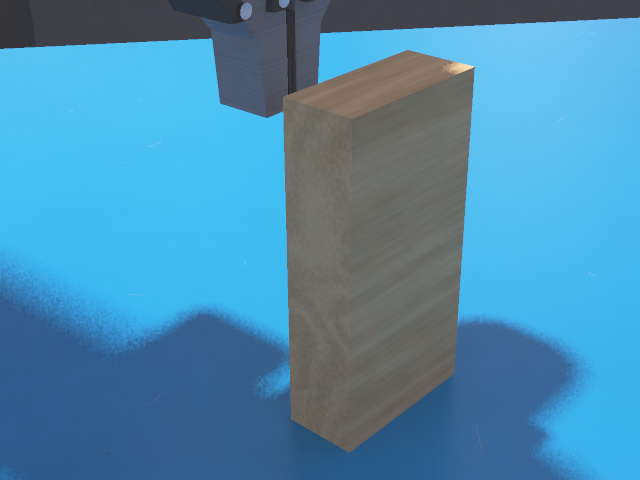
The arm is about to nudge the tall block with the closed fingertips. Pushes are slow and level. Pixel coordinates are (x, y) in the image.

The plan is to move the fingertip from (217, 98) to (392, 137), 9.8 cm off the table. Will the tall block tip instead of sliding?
Yes.

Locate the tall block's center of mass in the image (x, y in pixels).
(378, 251)
